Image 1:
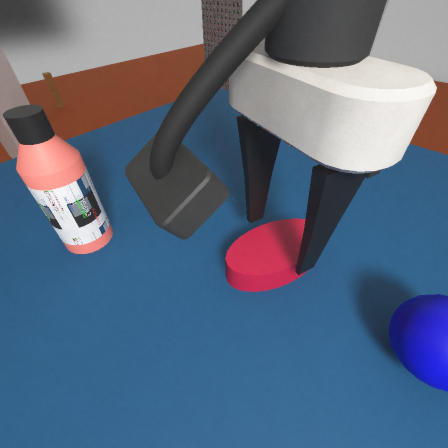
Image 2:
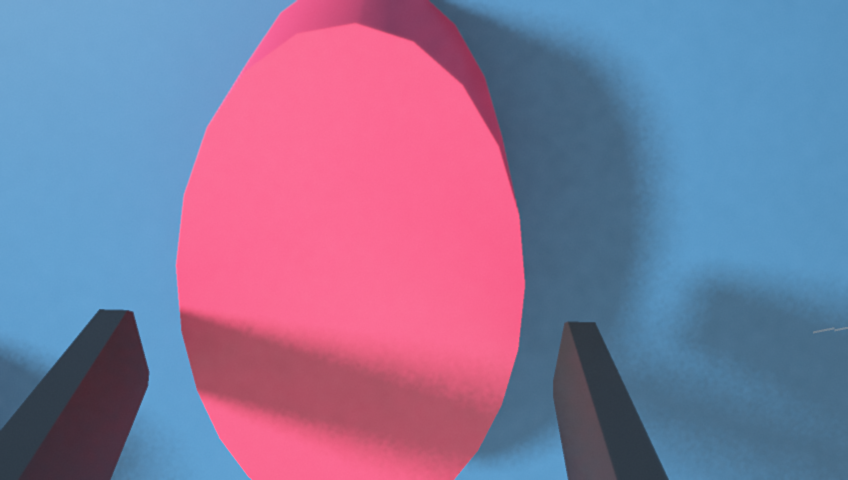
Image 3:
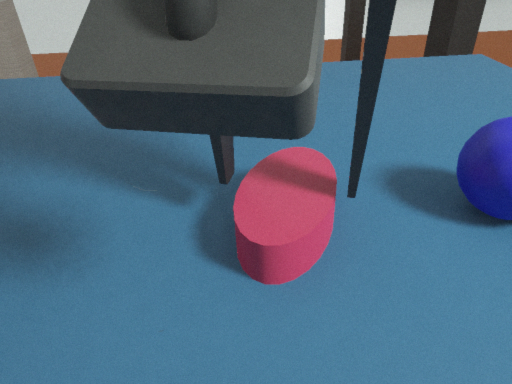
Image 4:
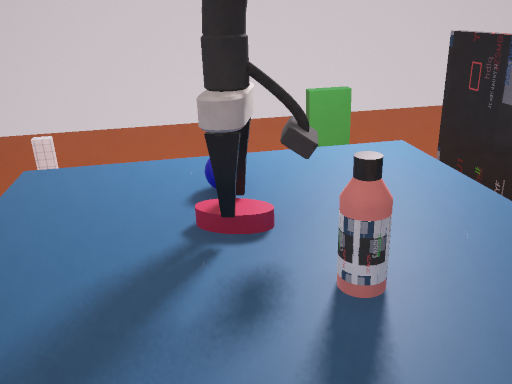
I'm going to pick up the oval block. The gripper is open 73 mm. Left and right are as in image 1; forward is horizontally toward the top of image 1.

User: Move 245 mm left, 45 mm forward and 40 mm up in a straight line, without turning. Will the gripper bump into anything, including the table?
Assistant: Yes
